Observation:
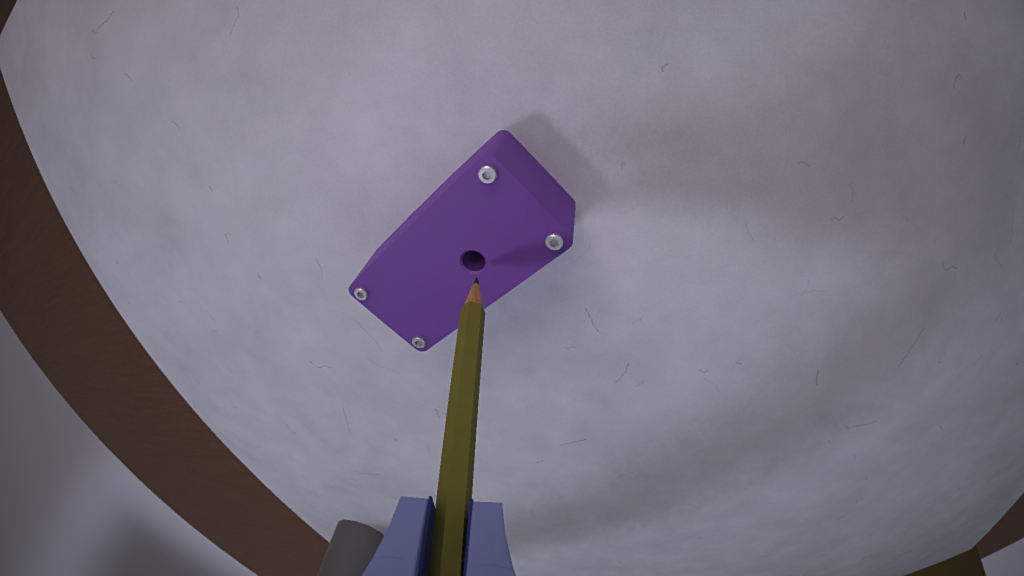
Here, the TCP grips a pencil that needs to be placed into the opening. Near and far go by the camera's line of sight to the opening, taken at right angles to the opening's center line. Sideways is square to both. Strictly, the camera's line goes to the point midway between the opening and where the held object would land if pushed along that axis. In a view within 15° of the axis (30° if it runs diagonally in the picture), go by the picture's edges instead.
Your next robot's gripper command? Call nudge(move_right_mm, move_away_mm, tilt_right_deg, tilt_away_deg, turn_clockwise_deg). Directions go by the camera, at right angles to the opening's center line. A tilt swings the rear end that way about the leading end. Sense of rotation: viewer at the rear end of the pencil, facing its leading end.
nudge(-3.3, -0.2, -8, 1, 0)

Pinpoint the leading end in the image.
(476, 278)

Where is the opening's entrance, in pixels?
(473, 262)

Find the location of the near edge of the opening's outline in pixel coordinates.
(476, 253)

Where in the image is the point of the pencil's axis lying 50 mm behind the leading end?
(464, 392)

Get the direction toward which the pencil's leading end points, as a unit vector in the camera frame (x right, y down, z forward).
[0.01, -0.61, 0.79]

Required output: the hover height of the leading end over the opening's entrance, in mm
7.9 mm

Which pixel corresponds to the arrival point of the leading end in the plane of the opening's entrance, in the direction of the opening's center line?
(481, 266)

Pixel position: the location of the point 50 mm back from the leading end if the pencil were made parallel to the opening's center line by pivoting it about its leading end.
(437, 384)
